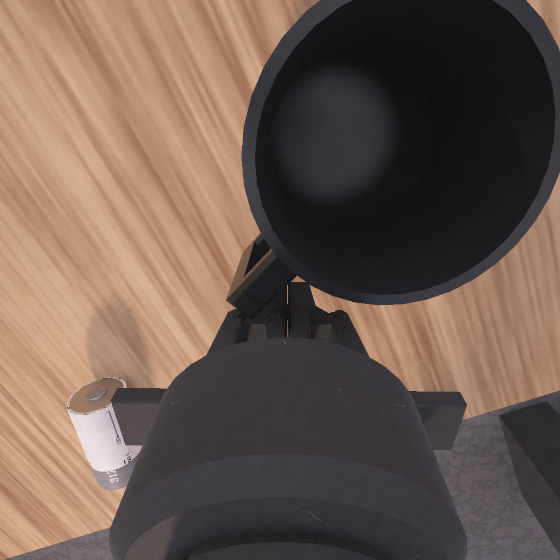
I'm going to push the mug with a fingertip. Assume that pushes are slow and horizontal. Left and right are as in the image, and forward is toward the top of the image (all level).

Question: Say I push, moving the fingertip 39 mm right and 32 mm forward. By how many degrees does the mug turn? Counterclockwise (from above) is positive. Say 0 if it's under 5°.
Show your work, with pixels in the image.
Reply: The push goes from [287, 293] to [374, 229].
In the image, it goes mostly right.
The center of mass is at [352, 162]. Projected to the push's height, it's at [348, 159].
The push's line passes below the center of mass.
Pushing right, below the center of mass, turns it counterclockwise.
Answer: 11
